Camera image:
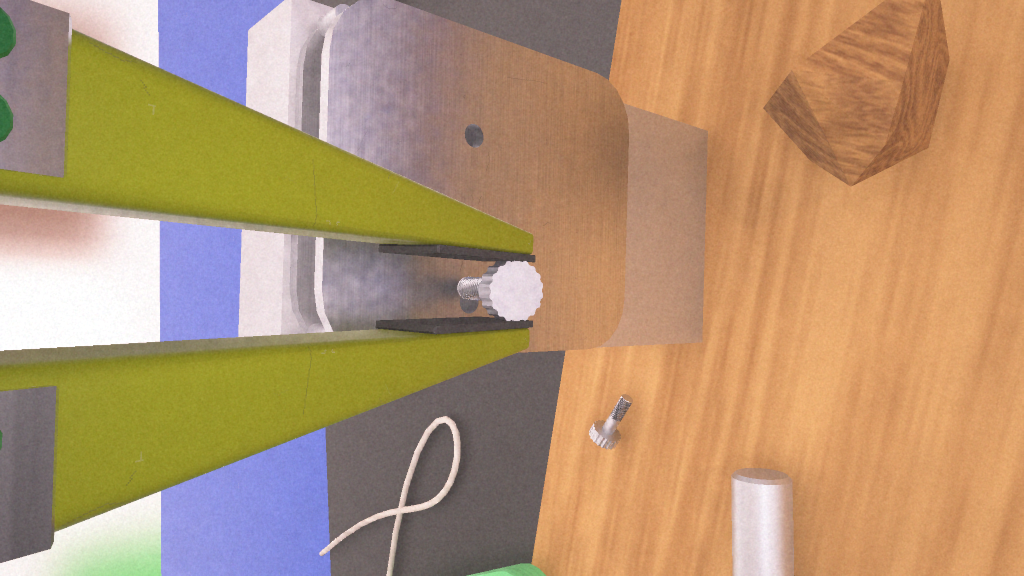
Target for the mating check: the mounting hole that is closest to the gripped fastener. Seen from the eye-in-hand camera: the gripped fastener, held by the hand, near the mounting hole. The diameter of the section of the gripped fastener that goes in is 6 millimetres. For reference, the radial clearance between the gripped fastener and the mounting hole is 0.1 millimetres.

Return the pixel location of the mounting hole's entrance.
[469, 301]
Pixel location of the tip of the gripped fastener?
[467, 287]
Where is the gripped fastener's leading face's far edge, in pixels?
[476, 288]
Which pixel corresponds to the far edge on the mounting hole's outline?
[478, 301]
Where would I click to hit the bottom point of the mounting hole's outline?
[468, 313]
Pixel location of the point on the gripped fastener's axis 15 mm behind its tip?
[494, 289]
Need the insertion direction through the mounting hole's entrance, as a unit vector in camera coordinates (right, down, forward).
[-0.65, -0.01, 0.76]
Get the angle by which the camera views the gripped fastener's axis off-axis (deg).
26.5
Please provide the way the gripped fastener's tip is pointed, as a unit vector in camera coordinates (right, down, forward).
[-0.51, -0.03, 0.86]
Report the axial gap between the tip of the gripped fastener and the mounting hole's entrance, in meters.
0.002
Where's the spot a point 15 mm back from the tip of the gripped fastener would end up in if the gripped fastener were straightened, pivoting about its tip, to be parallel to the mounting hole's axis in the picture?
[503, 288]
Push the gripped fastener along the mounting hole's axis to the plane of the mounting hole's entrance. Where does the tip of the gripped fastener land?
[463, 287]
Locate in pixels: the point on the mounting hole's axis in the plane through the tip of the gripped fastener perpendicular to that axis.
[473, 301]
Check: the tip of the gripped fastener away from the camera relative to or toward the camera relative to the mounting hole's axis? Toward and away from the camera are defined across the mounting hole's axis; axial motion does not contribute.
toward
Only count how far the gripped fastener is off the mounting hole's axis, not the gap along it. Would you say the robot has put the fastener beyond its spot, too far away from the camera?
No
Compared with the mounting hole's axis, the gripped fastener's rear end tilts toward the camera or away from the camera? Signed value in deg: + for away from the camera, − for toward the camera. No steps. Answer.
-10.3
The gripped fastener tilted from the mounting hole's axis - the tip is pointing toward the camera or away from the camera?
away
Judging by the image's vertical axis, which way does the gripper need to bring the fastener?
Down
